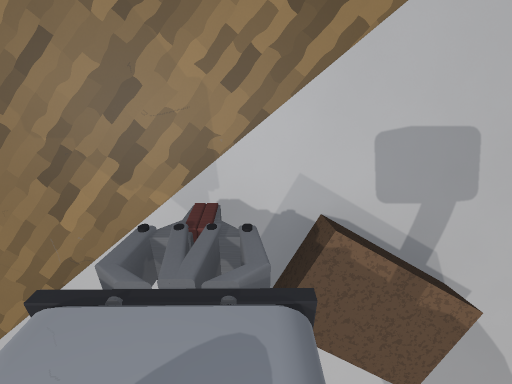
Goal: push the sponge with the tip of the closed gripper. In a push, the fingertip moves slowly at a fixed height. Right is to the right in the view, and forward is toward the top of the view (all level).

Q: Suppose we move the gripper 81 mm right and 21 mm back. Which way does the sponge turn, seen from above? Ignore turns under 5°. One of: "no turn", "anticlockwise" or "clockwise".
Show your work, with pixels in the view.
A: The push goes from [208, 222] to [352, 257].
In the view, it goes mostly right.
The center of mass is at [366, 302].
The push's line passes above the center of mass.
Pushing right, above the center of mass, turns it clockwise.
Answer: clockwise

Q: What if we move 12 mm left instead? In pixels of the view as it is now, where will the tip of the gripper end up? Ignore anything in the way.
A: [185, 222]

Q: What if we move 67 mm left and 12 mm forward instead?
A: [81, 201]

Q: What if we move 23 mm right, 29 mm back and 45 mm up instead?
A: [249, 332]
